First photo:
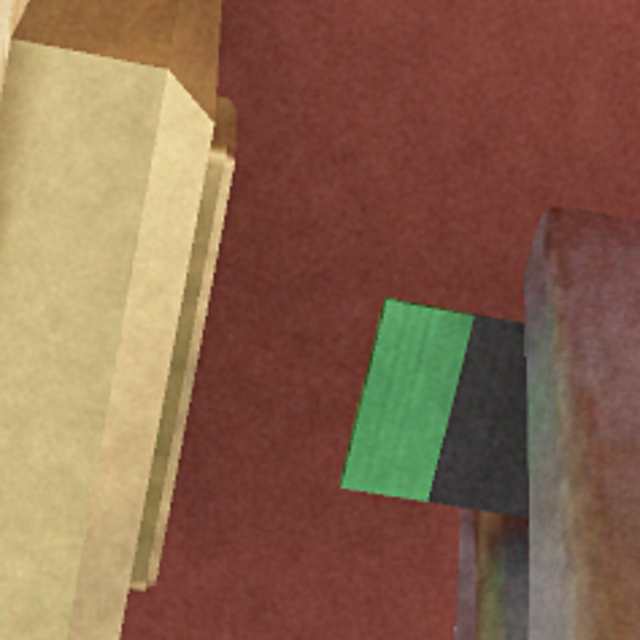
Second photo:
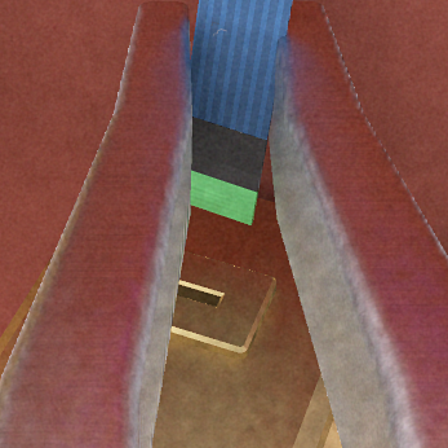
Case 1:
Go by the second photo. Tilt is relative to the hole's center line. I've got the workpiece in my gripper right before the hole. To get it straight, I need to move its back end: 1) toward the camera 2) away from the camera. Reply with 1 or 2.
1
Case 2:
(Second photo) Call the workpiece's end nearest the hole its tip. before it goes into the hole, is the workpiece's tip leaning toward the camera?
yes
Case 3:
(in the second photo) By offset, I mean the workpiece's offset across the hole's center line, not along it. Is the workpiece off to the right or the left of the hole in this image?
The right
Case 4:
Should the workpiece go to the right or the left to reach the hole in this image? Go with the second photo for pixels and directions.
The left
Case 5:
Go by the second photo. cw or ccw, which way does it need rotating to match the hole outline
ccw
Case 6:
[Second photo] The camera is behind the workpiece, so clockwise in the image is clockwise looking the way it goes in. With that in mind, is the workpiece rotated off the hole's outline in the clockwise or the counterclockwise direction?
It's rotated off in the clockwise direction.
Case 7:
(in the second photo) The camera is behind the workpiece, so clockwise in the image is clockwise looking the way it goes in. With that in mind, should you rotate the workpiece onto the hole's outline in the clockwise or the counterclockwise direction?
Rotate it in the counterclockwise direction.
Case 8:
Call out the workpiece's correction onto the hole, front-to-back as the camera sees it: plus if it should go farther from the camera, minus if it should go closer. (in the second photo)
-4 mm
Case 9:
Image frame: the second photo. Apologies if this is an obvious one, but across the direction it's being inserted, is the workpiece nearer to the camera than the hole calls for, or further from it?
further
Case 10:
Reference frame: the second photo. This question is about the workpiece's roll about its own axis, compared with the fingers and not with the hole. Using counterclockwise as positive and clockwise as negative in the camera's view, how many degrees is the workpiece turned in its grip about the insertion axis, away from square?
-24°
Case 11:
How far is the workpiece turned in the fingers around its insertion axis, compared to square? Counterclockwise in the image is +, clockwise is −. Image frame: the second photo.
-24°
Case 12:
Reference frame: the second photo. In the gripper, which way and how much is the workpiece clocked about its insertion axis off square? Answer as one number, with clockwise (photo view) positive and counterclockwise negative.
24°
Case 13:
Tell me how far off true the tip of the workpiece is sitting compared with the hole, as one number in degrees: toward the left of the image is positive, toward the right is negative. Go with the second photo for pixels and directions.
6°
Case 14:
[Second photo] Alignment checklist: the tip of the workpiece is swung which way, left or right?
left
